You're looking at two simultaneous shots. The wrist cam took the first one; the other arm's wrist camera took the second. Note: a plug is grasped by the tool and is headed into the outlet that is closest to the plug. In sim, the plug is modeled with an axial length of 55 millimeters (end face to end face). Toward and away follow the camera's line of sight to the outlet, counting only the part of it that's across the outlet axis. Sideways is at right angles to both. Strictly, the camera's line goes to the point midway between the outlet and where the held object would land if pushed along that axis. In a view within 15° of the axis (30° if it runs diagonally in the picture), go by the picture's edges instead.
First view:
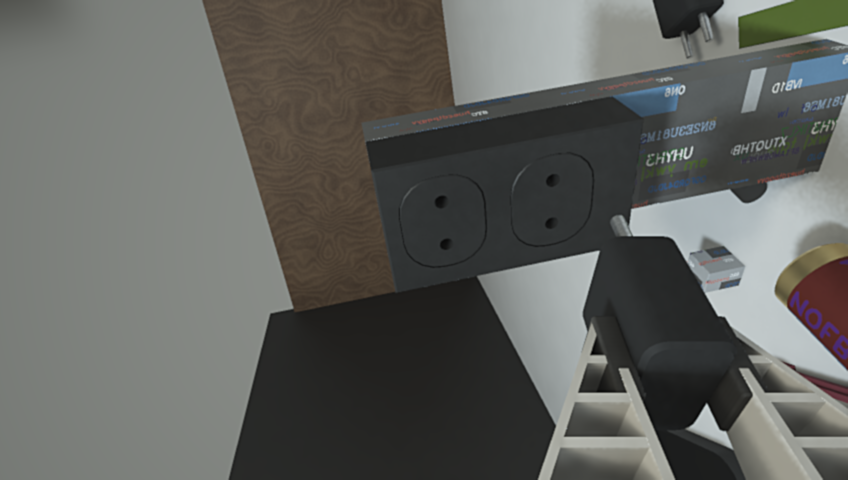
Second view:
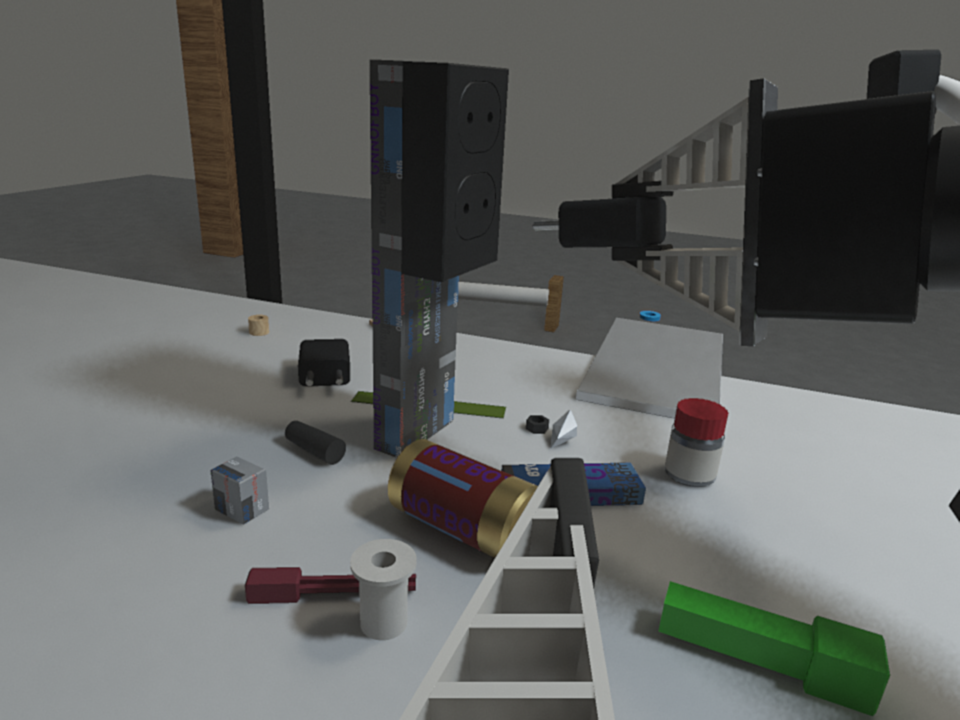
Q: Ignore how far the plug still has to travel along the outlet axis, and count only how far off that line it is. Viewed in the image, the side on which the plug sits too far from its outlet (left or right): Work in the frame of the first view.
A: Right
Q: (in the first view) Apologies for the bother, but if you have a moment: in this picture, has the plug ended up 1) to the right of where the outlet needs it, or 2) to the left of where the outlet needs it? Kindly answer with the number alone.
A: 1
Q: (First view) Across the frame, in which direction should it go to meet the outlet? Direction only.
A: left
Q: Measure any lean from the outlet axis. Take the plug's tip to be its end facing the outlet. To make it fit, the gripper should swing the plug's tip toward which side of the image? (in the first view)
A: Left
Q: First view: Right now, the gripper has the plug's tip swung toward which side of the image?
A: Right
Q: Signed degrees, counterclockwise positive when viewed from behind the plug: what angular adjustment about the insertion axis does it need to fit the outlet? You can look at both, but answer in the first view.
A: +6
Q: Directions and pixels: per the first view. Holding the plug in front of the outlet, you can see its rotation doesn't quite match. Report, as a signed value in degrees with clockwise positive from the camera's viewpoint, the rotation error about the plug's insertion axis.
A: +6 degrees
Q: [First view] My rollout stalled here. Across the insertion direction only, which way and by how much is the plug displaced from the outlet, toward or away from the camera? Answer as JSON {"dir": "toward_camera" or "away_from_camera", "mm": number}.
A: {"dir": "toward_camera", "mm": 1.2}
